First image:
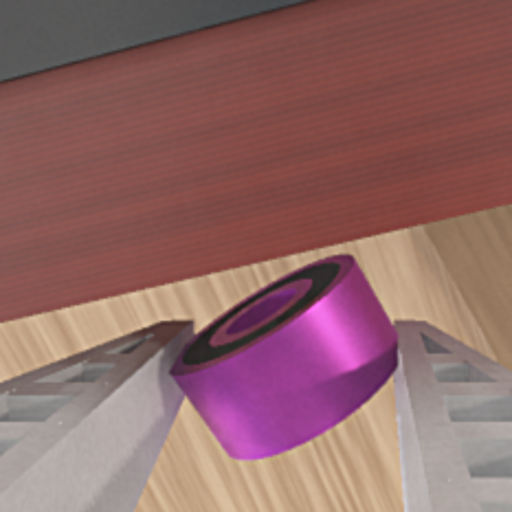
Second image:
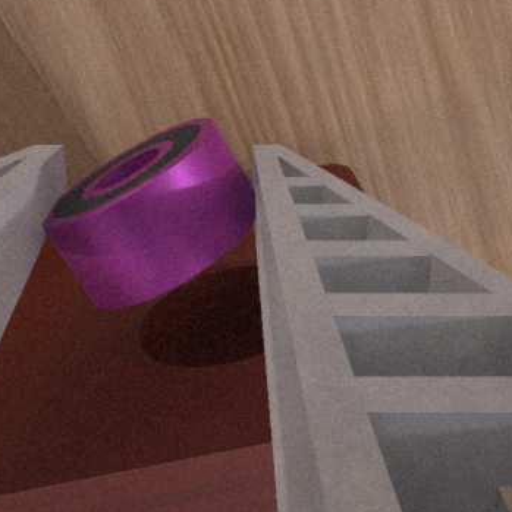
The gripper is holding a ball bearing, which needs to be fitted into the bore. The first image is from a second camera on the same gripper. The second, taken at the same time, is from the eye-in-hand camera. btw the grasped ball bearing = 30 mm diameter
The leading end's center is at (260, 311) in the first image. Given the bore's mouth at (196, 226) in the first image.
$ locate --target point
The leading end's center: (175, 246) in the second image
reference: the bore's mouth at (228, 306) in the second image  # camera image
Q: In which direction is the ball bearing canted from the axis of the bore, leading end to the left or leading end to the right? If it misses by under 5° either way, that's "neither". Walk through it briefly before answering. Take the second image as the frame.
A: Leading end at (175, 246)
10 mm back along its center line: (142, 193)
If it were straight, that would be at (158, 187)
The difference has a component of 17.8 px to the left
At about 6.65 px/mm, that's 17.8 / 6.65 = 2.7 mm
Its tail end leans asin(2.7 / 10) = 16° that way, so its leading end points to the right
Final answer: right
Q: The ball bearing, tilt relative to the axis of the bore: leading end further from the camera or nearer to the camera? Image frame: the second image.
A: nearer
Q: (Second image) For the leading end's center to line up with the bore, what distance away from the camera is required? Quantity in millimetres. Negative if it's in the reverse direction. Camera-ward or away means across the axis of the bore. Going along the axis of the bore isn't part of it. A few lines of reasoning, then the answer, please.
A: The second image: leading end at (175, 246), bore at (228, 306)
The first image: leading end at (260, 311), bore at (196, 226)
Let g be the gap along the axis, d the offset away from the second image's camera, and s the offset to the right in the second image
s ≈ -5.6 mm
In the second image it looks 11.1 mm out along the axis: 0.88 g + 0.48 d + 0.01 s = 11.1
In the first image it looks 13.4 mm out along the axis: 0.99 g - 0.12 d - 0.05 s = 13.4
Solving: g = 13.1 mm, d = -0.9 mm
Final answer: 0.9
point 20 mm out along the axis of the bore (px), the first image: (239, 360)
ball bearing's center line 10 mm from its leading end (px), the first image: (298, 369)
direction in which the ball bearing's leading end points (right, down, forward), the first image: [-0.49, -0.81, -0.33]
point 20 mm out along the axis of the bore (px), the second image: (199, 195)
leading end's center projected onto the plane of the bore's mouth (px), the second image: (196, 318)
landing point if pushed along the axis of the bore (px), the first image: (233, 219)
